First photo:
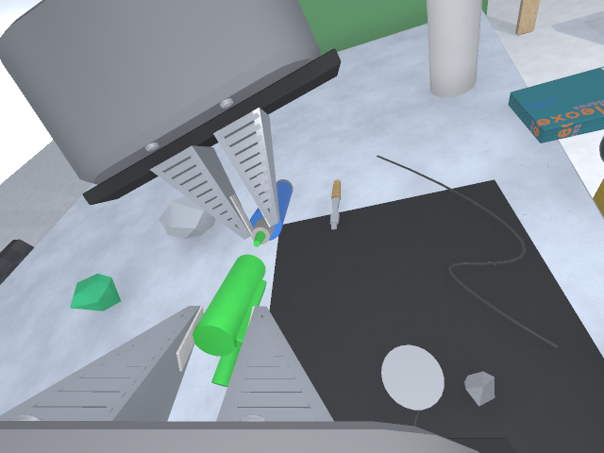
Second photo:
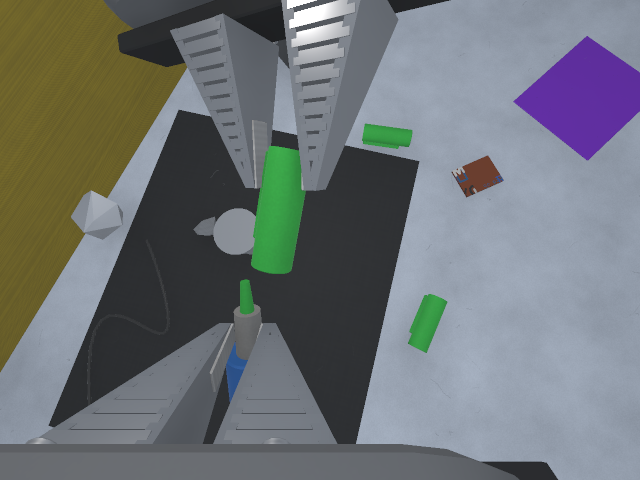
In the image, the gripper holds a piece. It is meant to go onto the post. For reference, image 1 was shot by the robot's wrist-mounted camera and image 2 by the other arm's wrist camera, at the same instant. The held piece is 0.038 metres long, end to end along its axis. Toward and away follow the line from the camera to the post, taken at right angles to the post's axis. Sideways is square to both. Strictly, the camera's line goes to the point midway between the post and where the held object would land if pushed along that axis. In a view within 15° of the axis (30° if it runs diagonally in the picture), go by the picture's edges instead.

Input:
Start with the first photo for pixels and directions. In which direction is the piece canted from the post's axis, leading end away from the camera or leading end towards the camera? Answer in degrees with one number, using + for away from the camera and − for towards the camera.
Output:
-12
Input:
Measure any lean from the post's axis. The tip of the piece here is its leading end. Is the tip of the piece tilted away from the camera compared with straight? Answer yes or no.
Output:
no
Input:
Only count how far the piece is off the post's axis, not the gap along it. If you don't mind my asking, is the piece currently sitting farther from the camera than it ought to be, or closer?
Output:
farther
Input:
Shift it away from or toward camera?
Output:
Toward
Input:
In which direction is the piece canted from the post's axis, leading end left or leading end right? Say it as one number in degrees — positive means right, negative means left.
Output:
2
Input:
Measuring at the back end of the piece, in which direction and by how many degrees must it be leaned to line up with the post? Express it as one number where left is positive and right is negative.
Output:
-2°
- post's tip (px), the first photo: (256, 243)
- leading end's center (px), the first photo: (250, 267)
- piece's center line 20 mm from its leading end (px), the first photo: (234, 300)
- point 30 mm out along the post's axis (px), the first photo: (240, 277)
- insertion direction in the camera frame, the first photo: [0.02, -0.29, 0.96]
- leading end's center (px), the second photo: (271, 267)
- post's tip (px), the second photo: (244, 281)
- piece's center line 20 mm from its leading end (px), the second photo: (281, 208)
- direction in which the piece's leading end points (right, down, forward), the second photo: [-0.19, 0.96, 0.19]
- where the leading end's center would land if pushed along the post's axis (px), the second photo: (271, 271)
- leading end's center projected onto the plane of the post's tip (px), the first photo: (251, 265)
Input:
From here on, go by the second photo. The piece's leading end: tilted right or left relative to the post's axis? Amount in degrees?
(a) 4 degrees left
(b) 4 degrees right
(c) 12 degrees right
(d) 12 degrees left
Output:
d
